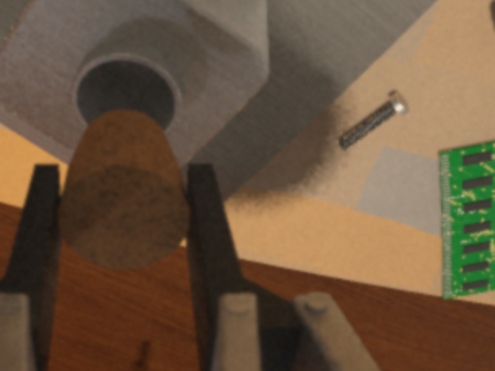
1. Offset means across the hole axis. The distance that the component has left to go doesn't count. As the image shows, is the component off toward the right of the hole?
Yes
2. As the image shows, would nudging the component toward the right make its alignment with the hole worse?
Yes
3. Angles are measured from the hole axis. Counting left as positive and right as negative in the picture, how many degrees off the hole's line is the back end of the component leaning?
-8°
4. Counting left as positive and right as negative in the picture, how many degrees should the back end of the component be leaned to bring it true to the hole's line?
8°
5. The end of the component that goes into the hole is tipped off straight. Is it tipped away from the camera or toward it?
away
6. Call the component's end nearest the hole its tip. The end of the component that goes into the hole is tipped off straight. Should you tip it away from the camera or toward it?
toward
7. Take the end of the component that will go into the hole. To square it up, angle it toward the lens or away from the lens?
Toward the lens
